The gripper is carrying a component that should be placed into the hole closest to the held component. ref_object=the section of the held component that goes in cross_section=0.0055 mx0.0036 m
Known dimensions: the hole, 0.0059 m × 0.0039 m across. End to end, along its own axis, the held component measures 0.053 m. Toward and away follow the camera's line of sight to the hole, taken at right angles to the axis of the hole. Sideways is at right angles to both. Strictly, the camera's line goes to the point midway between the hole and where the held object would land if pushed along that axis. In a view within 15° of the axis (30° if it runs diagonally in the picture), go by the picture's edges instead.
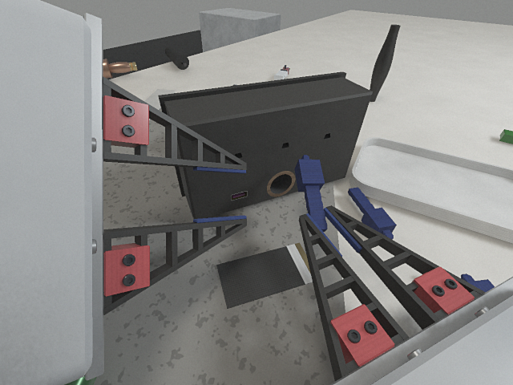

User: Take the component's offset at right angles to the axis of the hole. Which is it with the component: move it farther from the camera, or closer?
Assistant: Move it closer to the camera, 8.0 mm.
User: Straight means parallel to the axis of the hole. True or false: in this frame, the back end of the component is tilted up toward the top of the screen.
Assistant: False
